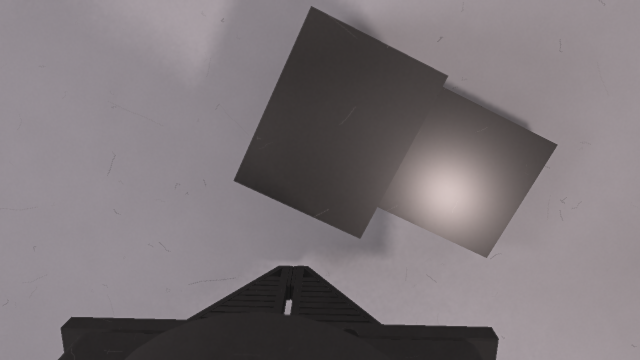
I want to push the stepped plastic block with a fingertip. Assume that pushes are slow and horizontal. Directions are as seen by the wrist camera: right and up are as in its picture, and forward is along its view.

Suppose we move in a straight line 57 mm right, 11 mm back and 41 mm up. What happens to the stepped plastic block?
It slides, and turns counterclockwise by about 25° (seen from above).
